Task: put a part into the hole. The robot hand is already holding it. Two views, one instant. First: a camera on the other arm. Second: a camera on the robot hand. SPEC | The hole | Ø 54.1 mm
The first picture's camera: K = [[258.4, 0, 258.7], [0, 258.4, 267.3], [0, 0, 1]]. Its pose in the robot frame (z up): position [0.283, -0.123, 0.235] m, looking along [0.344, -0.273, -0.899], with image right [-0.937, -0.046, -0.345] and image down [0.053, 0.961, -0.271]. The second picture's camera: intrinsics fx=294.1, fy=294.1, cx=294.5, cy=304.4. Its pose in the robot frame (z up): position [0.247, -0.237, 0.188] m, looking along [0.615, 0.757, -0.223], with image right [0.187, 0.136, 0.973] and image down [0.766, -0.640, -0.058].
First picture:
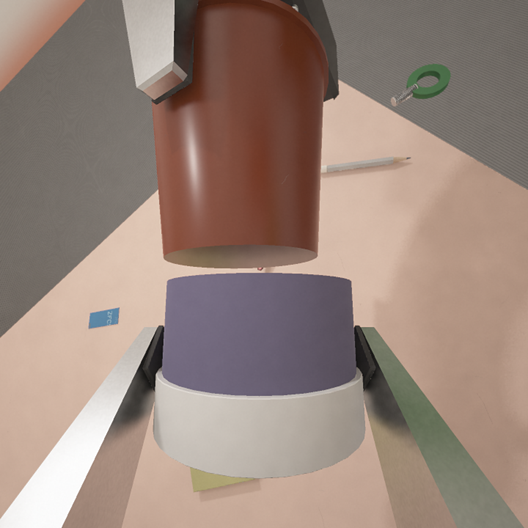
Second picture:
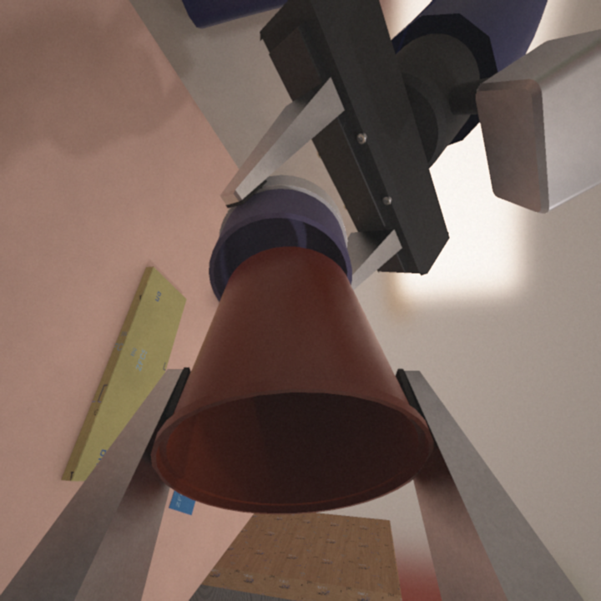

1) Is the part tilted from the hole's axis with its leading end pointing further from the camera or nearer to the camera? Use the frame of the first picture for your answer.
Further

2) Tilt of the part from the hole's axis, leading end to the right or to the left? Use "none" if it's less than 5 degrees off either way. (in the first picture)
none

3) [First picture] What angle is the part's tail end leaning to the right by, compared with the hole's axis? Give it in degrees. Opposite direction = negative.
-1.5

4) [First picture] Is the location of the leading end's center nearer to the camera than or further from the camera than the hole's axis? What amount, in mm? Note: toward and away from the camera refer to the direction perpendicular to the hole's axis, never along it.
0 mm

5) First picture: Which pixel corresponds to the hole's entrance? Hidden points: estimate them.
[259, 284]

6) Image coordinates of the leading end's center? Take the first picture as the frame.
[242, 259]

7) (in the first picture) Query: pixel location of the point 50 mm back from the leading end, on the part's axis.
[239, 121]

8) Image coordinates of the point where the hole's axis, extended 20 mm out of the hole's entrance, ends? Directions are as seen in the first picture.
[259, 226]

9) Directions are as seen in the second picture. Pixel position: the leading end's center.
[288, 303]

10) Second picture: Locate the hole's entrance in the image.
[280, 281]

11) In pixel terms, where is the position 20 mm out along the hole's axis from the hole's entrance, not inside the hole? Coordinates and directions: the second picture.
[278, 313]

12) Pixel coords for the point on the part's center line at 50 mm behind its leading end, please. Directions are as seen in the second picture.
[292, 421]

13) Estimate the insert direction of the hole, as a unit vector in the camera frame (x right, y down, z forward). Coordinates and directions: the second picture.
[0.01, -0.63, 0.78]

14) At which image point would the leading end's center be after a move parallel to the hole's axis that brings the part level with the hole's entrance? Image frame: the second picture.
[289, 290]

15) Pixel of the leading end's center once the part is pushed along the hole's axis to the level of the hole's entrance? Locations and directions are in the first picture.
[241, 284]
